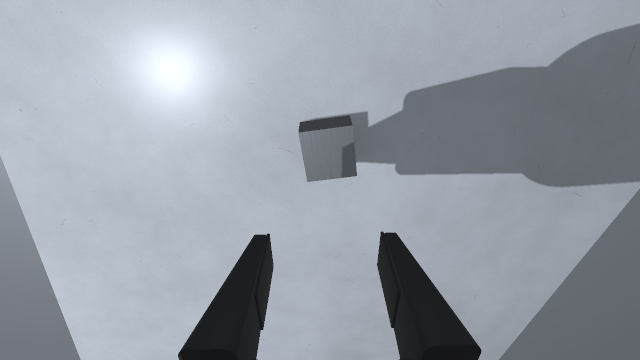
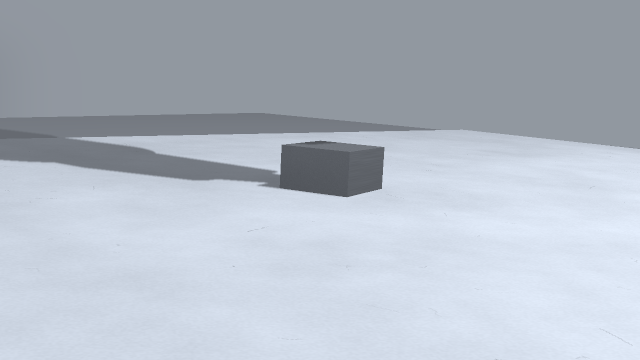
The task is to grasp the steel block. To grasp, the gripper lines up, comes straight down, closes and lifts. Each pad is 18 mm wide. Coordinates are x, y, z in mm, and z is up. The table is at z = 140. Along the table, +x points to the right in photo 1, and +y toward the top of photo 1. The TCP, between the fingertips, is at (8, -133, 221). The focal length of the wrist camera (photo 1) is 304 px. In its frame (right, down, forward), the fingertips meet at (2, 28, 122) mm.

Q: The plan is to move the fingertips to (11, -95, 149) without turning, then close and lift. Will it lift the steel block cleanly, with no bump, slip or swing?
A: No.

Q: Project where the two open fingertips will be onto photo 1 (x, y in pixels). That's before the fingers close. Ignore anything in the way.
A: (289, 104) and (368, 103)

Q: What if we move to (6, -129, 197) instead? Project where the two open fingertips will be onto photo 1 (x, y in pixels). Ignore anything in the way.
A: (273, 207) and (366, 205)

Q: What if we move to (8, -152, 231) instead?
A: (272, 302) and (378, 301)
